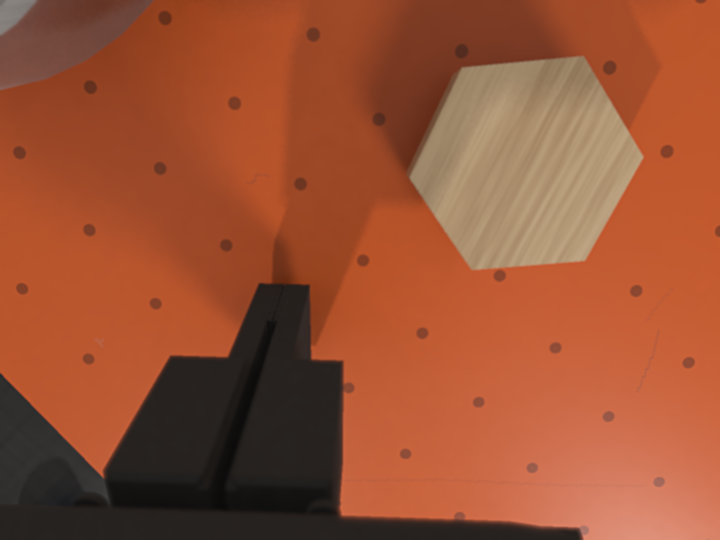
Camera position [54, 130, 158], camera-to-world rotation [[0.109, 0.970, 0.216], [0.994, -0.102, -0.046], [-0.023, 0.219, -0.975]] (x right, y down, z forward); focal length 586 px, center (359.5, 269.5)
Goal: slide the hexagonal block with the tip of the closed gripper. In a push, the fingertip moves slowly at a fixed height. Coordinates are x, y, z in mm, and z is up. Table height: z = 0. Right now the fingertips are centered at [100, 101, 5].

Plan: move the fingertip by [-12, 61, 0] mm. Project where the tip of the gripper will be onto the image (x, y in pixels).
[505, 254]

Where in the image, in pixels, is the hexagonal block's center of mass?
[517, 165]

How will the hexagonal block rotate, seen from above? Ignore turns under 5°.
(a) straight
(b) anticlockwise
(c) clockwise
b

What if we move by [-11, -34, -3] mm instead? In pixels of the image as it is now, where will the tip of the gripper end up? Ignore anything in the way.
[159, 293]
